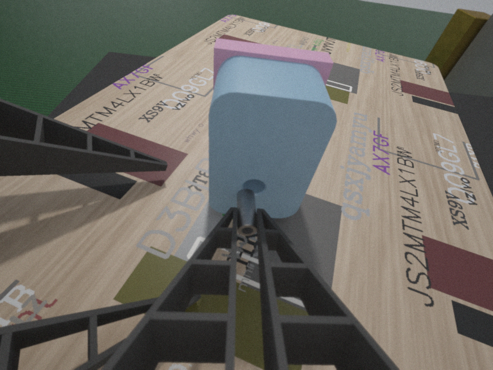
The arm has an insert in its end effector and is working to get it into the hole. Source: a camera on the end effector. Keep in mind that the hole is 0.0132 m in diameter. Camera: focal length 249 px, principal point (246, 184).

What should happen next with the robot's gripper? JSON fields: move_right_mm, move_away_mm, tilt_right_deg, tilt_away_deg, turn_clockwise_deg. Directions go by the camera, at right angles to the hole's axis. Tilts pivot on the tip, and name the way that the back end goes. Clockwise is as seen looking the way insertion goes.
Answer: {"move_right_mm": 4.9, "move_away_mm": -6.1, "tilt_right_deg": -3, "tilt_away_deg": 2, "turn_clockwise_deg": 0}

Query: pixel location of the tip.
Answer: (245, 194)

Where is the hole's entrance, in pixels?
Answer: (253, 187)

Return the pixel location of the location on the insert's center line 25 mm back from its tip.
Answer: (247, 229)

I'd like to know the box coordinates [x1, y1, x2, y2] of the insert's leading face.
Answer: [236, 188, 254, 200]

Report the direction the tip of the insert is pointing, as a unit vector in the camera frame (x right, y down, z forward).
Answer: [-0.04, -0.73, 0.69]

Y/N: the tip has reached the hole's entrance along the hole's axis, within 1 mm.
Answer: yes

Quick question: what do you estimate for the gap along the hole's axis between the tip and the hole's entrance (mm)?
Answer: 0.5 mm

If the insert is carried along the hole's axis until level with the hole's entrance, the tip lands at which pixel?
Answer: (245, 194)

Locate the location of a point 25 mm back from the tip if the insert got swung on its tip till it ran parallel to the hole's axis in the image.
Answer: (244, 230)
